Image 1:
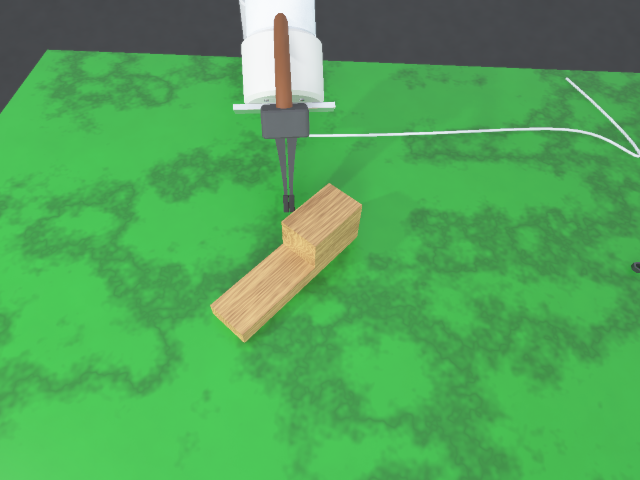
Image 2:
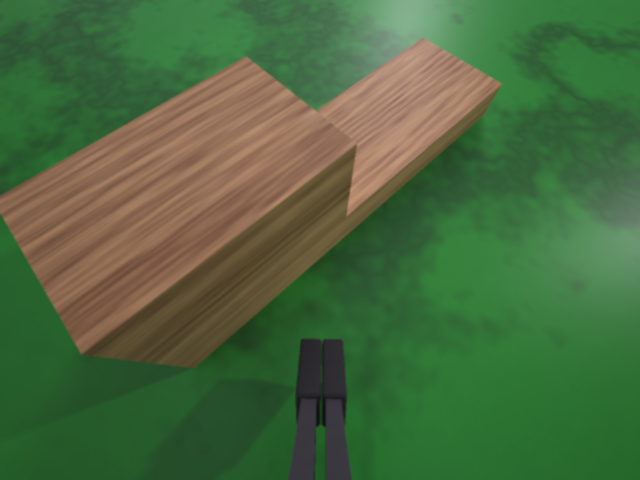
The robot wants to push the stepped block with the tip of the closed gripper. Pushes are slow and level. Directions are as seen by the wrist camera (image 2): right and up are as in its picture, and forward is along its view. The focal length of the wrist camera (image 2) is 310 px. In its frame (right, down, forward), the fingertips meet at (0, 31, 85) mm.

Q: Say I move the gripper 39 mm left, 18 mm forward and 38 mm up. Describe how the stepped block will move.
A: It slides, and turns clockwise by about 25° (seen from above).
